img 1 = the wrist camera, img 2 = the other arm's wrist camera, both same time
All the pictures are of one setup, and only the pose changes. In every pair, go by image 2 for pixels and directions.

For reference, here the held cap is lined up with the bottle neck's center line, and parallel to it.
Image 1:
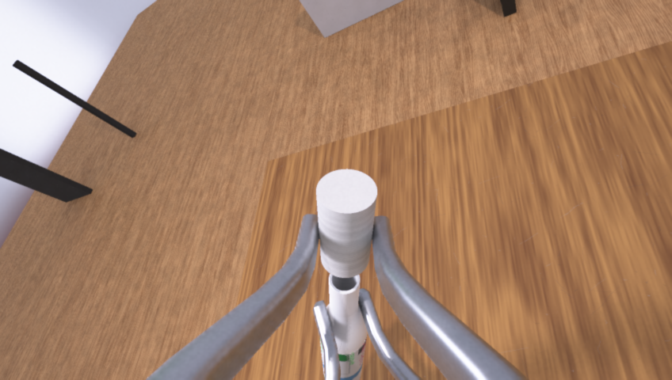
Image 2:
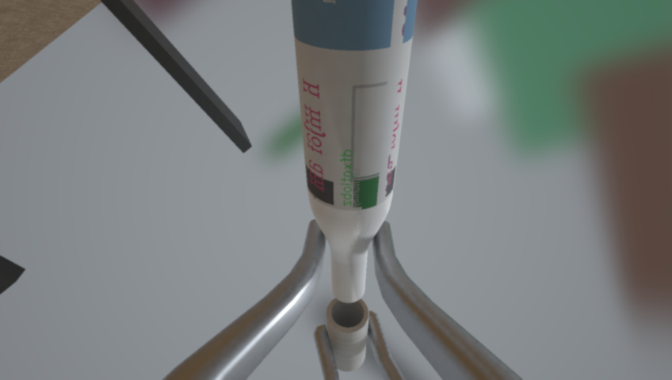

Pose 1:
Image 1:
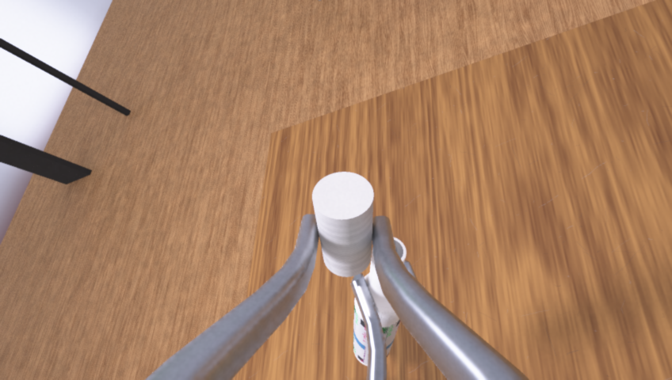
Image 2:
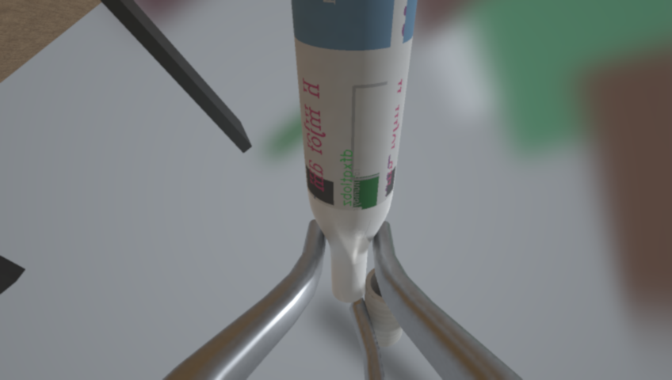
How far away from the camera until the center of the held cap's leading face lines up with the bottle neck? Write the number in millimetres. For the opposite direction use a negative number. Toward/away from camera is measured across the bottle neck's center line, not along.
-4.4

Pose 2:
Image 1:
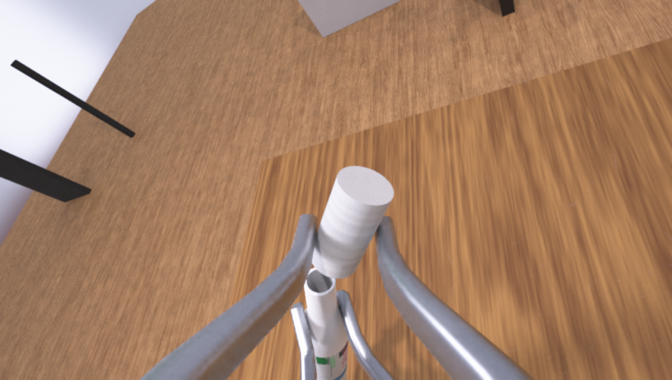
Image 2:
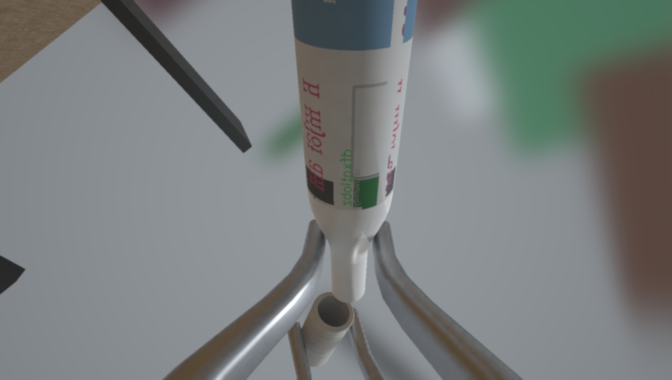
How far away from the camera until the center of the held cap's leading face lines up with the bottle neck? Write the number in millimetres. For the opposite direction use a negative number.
0.6

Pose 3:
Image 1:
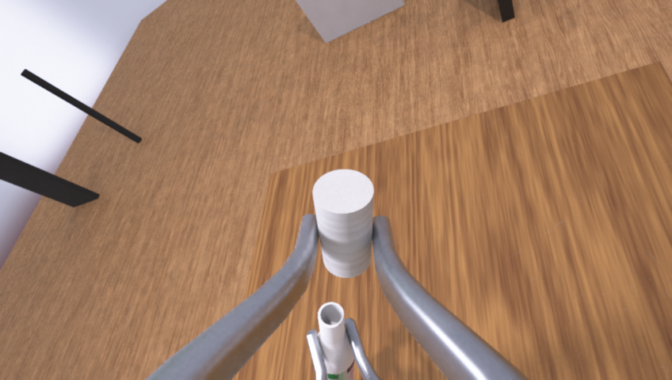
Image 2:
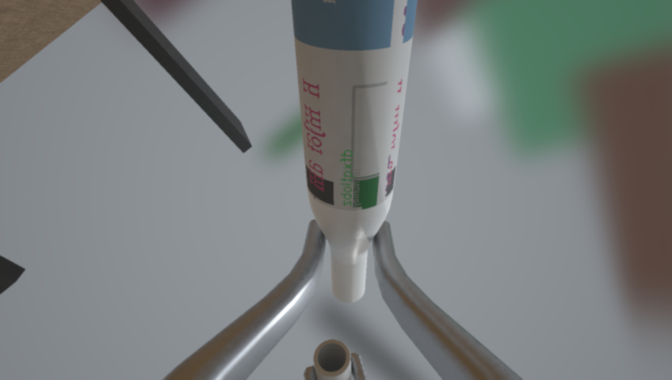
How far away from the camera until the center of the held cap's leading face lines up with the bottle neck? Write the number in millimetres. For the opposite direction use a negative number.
2.2

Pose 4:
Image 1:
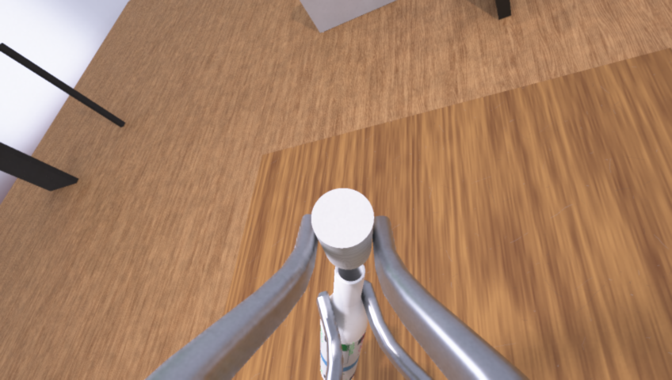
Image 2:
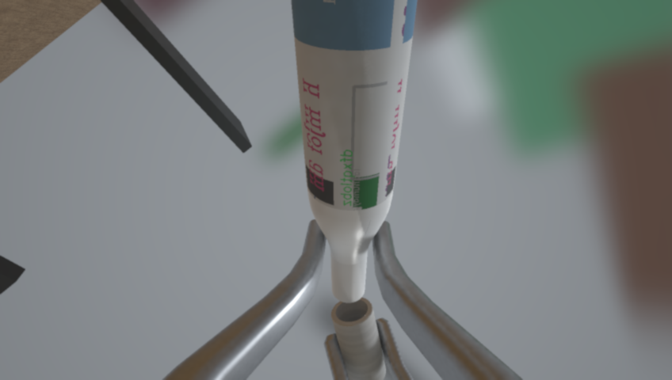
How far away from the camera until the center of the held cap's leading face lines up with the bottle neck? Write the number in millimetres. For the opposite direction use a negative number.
-1.0

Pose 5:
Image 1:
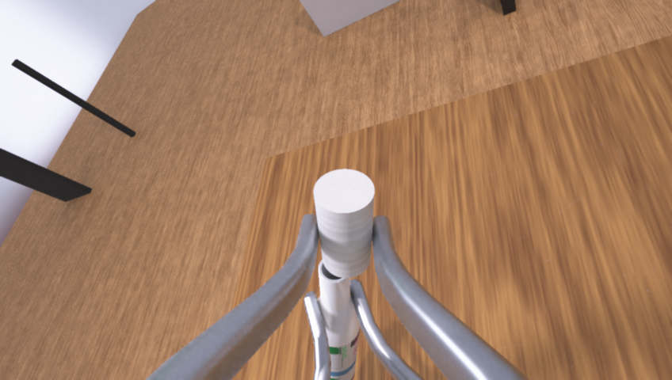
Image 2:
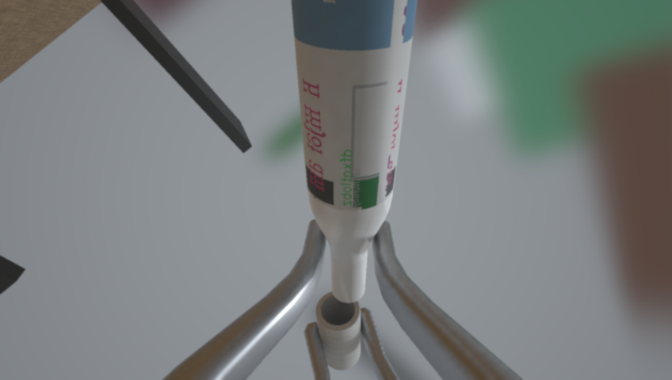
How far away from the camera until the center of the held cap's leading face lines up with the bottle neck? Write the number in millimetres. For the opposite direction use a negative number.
2.3
